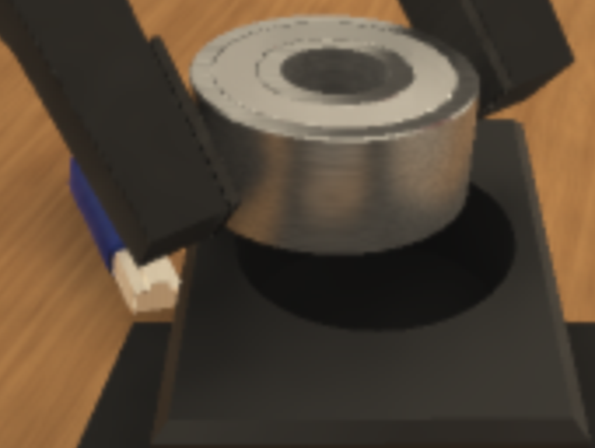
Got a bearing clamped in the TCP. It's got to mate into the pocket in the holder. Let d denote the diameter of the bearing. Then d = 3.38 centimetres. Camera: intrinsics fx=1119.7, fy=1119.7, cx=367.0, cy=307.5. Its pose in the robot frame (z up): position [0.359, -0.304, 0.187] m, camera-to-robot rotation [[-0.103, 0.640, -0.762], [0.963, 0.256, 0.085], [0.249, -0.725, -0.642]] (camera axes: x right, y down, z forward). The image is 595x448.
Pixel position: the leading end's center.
(331, 178)
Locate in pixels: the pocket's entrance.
(375, 236)
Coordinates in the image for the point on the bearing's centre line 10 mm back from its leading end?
(333, 104)
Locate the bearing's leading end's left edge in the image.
(194, 173)
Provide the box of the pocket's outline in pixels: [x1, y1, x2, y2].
[235, 159, 515, 330]
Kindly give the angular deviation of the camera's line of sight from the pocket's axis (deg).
52°
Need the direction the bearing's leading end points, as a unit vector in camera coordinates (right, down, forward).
[-0.05, 0.80, 0.59]
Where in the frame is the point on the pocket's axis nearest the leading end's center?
(375, 210)
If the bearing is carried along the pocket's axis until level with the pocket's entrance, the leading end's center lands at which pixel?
(331, 204)
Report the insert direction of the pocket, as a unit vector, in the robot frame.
[-0.02, 0.25, -0.97]
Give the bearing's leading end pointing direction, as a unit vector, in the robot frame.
[0.07, 0.21, -0.98]
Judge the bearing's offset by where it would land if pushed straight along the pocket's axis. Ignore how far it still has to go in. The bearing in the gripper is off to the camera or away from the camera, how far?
Away from the camera, 6.7 mm.
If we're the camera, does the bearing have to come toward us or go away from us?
toward us
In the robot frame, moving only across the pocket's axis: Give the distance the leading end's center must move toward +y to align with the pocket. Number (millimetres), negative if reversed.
6.0
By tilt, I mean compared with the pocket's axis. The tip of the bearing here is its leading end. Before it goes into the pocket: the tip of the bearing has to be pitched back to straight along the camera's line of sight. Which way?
Away from the lens
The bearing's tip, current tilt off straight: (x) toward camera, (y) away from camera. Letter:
x
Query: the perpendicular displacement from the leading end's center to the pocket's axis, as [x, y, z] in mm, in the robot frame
[6.0, 6.0, 1.4]
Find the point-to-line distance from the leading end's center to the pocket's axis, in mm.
8.6 mm
